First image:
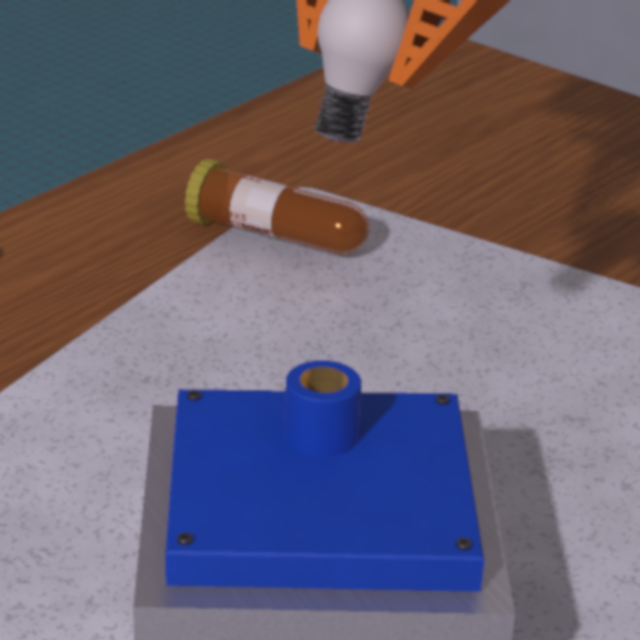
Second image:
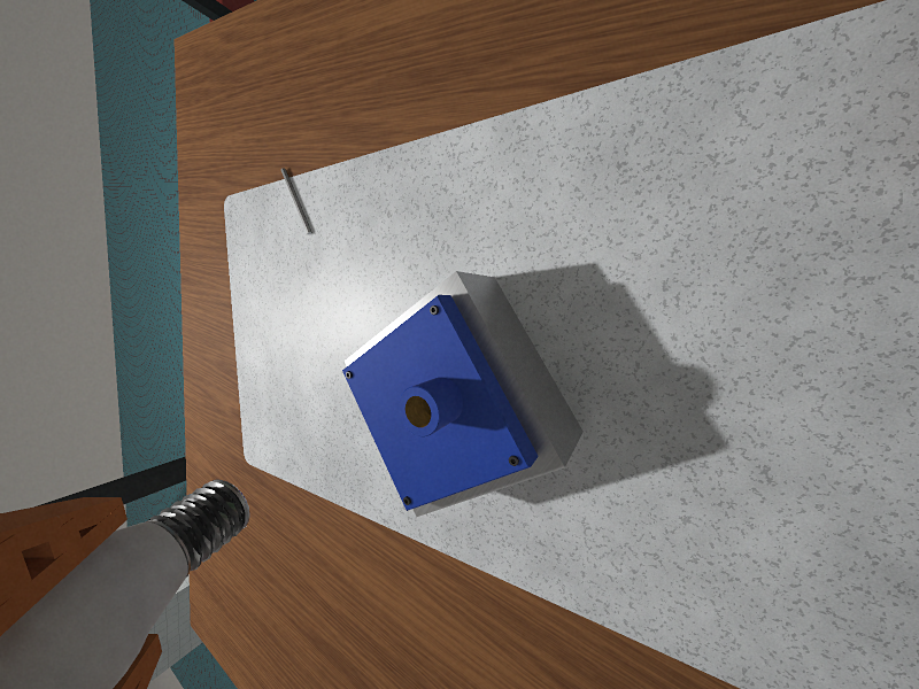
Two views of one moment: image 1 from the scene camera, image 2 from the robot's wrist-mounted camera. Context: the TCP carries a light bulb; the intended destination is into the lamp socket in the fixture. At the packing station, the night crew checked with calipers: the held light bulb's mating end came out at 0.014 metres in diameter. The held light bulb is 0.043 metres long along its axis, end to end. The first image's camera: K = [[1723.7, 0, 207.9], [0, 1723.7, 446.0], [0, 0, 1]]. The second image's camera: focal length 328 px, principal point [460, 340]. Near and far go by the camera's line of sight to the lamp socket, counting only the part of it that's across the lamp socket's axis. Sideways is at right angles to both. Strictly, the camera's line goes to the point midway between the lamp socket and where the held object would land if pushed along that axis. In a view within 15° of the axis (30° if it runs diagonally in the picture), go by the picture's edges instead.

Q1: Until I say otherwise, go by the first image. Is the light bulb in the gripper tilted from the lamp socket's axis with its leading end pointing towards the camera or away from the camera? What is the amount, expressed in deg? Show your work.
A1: If it were straight, the light bulb would be seen about 65° from end-on
It's seen about 75° from end-on
Its rear end leans 75 - 65 = 10° away from the camera, so its leading end points towards the camera
=> towards, 10°
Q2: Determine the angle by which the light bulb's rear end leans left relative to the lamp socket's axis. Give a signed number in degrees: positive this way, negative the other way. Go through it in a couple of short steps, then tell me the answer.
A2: Leading end at [337, 134]
30 mm back along its center line: [364, 30]
If it were straight, that would be at [342, 32]
The difference has a component of 22.8 px right
At about 3.68 px/mm, that's 22.8 / 3.68 = 6.2 mm
Its rear end leans asin(6.2 / 30) = 12° that way, so its leading end points left
=> -12
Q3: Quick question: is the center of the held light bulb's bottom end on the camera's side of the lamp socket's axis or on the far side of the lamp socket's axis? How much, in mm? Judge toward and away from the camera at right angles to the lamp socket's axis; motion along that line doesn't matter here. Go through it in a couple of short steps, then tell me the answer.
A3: The first image: leading end at [337, 134], lamp socket at [323, 379]
The second image: leading end at [228, 504], lamp socket at [417, 411]
Let g be the gap along the axis, d the offset away from the first image's camera, and s the offset to the right in the first image
s ≈ 0.4 mm
In the first image it looks 69.0 mm out along the axis: 0.84 g + 0.55 d = 69.0
In the second image it looks 48.3 mm out along the axis: 0.66 g - 0.75 d = 48.3
Solving: g = 78.9 mm, d = 5.0 mm
=> far side, 5.0 mm
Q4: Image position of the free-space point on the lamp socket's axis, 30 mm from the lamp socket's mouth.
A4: [327, 294]
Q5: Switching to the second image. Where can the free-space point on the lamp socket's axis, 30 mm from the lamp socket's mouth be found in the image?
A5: [368, 435]
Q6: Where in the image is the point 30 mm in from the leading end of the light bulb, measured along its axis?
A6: [37, 642]
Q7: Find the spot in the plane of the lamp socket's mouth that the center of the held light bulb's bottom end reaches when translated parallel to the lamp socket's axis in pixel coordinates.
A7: [426, 408]
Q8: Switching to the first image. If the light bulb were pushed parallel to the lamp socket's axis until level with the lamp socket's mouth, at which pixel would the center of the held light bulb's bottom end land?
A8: [325, 370]
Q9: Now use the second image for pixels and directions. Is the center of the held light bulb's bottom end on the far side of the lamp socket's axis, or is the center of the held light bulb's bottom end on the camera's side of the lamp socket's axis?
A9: camera's side
